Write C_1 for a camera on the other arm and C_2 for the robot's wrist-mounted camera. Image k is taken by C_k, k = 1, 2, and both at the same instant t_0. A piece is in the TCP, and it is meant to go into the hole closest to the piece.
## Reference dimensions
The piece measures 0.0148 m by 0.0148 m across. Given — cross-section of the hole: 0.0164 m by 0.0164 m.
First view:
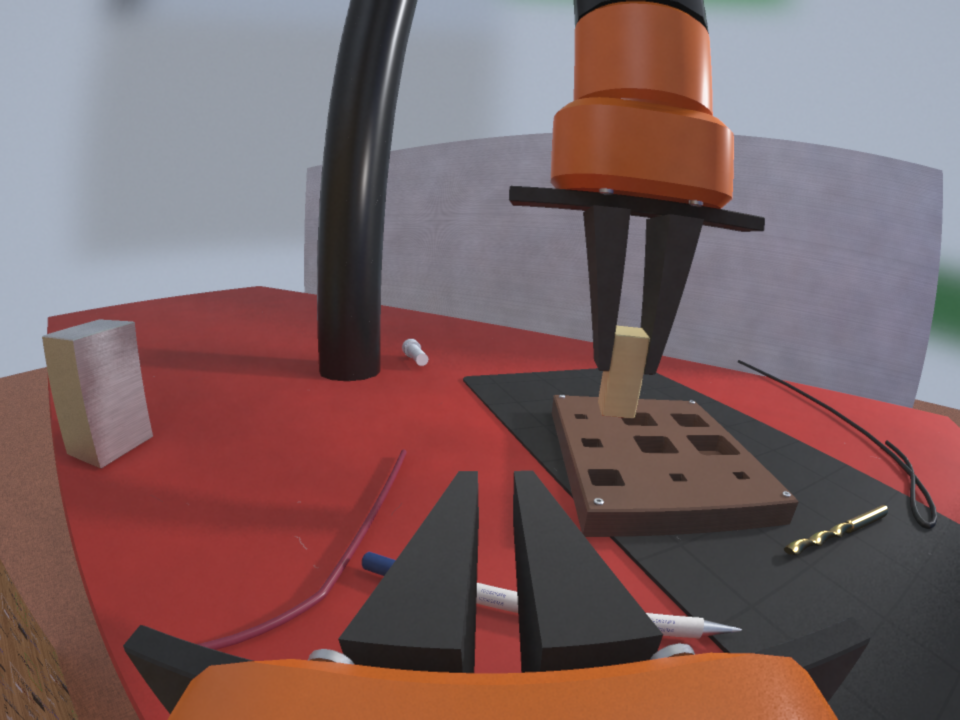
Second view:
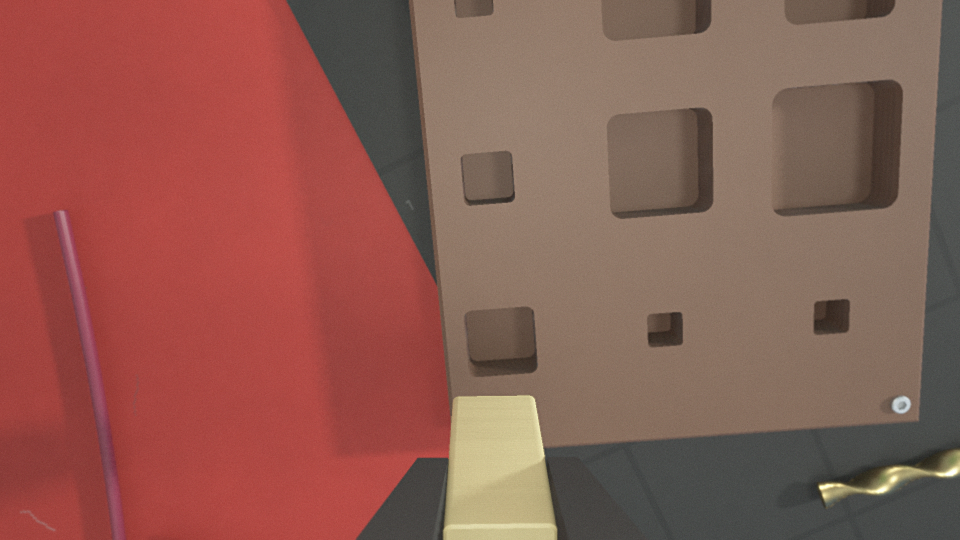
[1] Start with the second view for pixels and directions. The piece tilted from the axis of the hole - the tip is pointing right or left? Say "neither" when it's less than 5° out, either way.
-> neither

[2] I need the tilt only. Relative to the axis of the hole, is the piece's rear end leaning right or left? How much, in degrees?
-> Right, 0.7°

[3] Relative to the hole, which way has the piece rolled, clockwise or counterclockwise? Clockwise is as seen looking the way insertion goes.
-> Clockwise

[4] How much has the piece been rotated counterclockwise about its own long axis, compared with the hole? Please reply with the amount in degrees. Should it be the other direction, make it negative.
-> -4.1

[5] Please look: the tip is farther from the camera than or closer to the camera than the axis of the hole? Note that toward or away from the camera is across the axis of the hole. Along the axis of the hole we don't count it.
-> Farther

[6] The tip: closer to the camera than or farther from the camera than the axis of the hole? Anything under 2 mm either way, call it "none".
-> Farther

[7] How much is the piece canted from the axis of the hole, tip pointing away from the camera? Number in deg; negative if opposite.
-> -4.8

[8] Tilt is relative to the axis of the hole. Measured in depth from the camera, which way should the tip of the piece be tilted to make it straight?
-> Away from the camera

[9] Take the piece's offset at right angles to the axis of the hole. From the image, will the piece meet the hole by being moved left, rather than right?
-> No

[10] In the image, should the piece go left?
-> No
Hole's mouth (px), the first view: [605, 477]
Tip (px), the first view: [615, 409]
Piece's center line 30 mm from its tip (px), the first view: [627, 345]
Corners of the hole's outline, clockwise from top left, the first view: [586, 468], [618, 469], [626, 486], [592, 485]
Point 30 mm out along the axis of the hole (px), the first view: [616, 420]
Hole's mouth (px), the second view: [501, 342]
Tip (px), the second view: [494, 431]
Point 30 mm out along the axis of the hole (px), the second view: [504, 391]
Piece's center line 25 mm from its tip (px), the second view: [498, 519]
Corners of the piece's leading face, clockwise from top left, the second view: [452, 395], [535, 394], [534, 466], [454, 467]
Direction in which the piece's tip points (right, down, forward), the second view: [0.00, -0.29, 0.96]
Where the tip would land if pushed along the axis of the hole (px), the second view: [492, 361]
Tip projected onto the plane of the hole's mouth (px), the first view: [603, 482]

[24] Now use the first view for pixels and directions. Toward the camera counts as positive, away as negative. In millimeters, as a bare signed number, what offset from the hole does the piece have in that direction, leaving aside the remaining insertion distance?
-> 5.2
